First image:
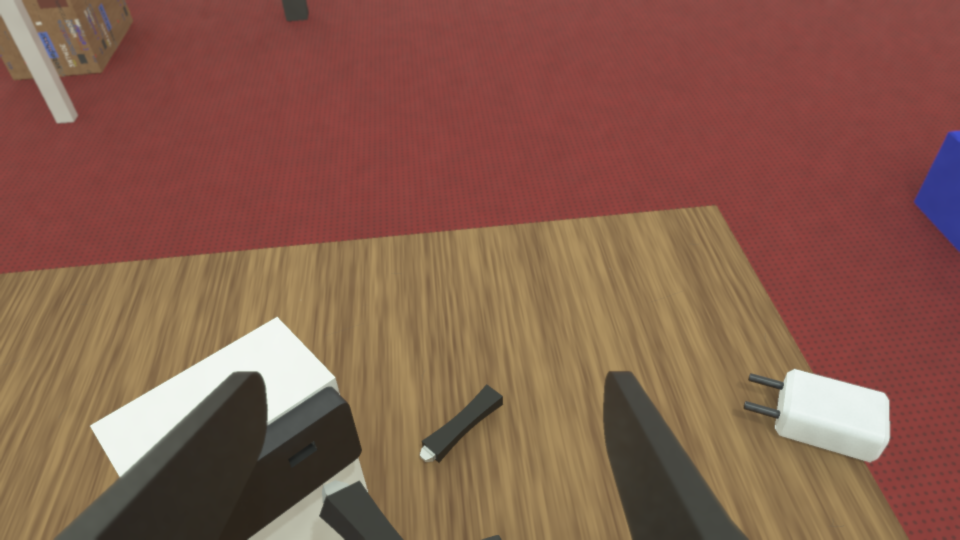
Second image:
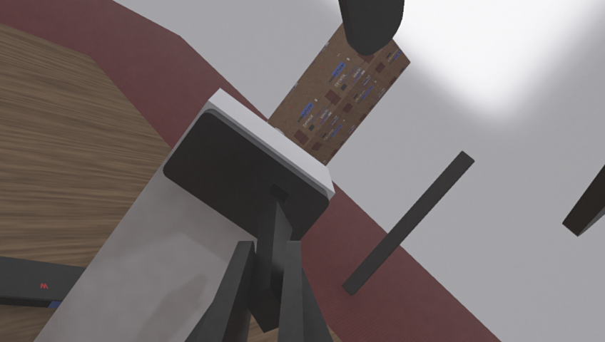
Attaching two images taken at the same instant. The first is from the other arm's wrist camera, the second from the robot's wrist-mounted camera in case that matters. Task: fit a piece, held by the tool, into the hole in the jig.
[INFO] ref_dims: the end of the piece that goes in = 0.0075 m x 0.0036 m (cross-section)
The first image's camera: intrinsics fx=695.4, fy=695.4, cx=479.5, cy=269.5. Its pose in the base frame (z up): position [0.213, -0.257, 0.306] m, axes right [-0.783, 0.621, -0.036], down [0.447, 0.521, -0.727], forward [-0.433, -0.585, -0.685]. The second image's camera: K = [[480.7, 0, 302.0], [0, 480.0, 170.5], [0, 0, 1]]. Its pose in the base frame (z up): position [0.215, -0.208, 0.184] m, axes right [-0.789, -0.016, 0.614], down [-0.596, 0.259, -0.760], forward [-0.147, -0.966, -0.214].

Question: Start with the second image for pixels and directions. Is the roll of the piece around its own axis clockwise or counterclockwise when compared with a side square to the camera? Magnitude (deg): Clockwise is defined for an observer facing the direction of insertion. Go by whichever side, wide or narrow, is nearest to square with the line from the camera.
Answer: Counterclockwise, 31°

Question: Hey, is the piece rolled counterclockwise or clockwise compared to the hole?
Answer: Clockwise

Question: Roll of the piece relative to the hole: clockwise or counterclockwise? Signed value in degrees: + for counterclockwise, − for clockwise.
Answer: -27

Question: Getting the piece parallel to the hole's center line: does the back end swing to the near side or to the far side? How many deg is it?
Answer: Near side, 5°

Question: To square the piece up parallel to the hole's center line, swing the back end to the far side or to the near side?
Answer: Near side

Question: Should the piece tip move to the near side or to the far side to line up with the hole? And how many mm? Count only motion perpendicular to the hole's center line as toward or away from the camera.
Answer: Near side, 3 mm

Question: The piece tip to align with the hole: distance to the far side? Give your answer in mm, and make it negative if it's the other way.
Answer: -3

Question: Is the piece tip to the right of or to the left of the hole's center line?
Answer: Left

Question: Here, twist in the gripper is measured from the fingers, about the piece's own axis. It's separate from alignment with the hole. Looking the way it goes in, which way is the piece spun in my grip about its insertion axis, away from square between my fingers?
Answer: Counterclockwise

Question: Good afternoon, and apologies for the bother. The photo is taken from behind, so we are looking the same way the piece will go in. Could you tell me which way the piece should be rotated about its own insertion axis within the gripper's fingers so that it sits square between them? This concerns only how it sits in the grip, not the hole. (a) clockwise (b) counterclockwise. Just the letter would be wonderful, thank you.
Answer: a
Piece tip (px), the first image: [328, 485]
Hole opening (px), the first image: [302, 454]
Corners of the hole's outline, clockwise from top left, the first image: [288, 459], [314, 440], [317, 449], [291, 467]
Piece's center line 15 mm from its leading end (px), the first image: [361, 523]
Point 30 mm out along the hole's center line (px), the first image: [363, 527]
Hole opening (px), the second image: [279, 194]
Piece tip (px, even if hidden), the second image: [275, 212]
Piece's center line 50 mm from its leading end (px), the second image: [267, 304]
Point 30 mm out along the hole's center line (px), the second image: [278, 227]
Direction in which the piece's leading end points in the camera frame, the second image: [-0.01, -0.38, 0.92]
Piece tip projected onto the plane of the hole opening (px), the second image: [276, 200]
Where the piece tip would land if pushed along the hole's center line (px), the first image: [306, 458]
